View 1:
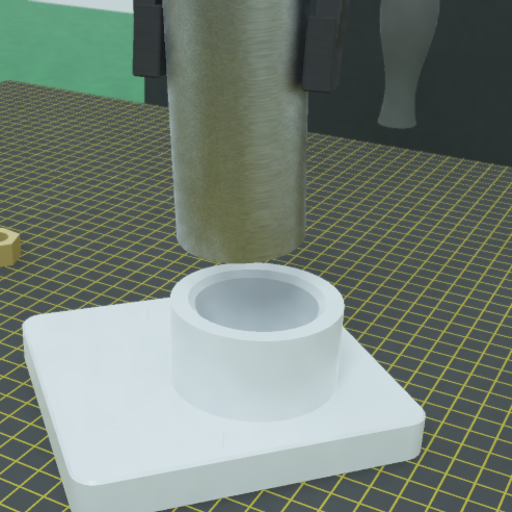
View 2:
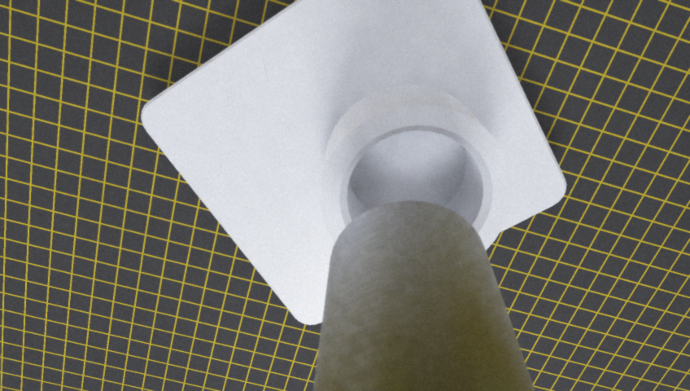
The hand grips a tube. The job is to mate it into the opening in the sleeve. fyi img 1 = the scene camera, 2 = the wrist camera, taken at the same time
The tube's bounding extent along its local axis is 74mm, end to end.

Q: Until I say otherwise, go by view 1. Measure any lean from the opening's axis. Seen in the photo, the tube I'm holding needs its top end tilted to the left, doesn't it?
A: No

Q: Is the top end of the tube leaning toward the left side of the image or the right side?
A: Left side

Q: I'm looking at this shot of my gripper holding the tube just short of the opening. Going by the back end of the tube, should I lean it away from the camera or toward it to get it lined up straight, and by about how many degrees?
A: Away from the camera, 5°

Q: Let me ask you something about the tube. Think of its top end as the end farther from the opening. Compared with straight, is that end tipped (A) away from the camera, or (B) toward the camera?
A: B

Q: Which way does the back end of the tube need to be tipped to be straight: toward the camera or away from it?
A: The back end needs to be tipped away from the camera.

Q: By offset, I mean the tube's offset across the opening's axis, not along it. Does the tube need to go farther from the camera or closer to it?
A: Farther from the camera, by 6.4 mm.

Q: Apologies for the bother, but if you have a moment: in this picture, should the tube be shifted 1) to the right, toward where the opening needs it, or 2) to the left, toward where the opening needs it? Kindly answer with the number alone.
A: 1

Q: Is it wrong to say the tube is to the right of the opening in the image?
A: Yes
